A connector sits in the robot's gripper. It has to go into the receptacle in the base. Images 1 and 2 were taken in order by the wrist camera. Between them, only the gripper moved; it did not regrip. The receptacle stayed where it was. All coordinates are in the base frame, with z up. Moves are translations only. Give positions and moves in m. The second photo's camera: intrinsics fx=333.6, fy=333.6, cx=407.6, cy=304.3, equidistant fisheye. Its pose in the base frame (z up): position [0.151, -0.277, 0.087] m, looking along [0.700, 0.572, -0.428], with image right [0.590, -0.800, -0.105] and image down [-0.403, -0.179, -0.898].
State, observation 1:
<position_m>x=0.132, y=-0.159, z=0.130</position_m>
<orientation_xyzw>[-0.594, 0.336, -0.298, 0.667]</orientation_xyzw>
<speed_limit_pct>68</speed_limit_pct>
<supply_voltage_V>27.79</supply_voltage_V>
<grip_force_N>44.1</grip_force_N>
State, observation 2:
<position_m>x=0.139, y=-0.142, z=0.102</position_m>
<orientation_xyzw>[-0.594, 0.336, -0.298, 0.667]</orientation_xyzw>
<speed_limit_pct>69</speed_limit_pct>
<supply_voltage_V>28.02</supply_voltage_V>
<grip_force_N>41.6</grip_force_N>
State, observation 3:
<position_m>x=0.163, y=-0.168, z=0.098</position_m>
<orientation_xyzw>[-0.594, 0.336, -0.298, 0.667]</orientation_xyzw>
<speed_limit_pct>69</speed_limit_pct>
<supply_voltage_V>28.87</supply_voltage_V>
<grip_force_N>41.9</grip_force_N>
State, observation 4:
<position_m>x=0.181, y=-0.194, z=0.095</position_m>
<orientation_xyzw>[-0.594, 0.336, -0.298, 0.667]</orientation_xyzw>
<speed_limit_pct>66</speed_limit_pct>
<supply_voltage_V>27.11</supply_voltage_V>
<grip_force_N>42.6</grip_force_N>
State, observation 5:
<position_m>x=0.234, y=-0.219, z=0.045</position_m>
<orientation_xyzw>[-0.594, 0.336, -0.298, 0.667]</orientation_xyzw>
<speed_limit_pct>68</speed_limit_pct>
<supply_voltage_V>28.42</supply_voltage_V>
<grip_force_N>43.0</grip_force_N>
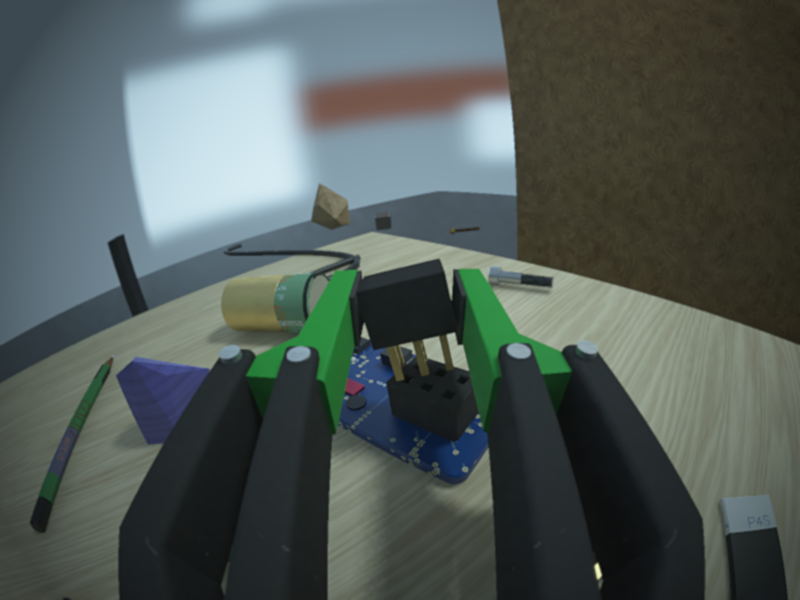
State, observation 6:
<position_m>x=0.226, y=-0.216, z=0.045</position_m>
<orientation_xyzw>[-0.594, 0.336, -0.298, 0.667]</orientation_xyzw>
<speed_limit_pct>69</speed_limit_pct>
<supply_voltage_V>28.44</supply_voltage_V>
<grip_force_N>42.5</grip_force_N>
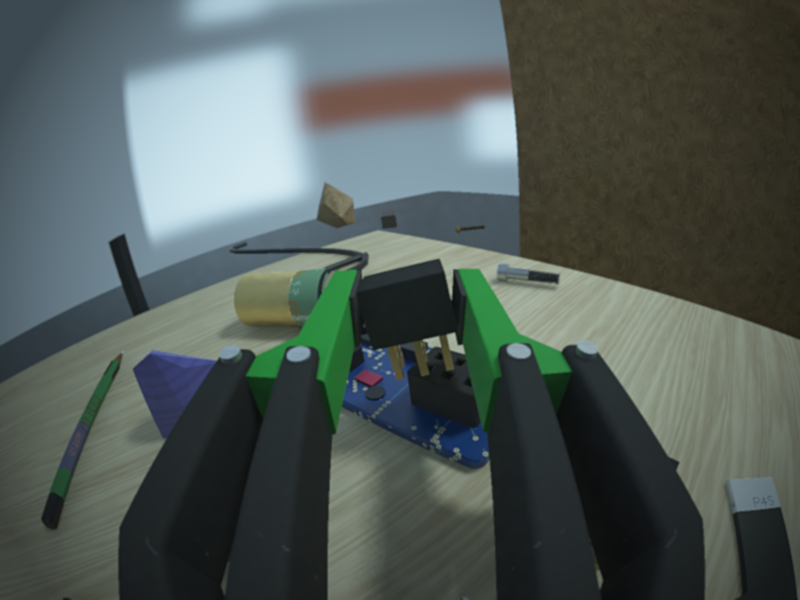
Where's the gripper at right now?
x=0.226, y=-0.216, z=0.045

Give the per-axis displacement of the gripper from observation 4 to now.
x=0.045, y=-0.022, z=-0.050

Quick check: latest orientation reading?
[-0.594, 0.336, -0.298, 0.667]
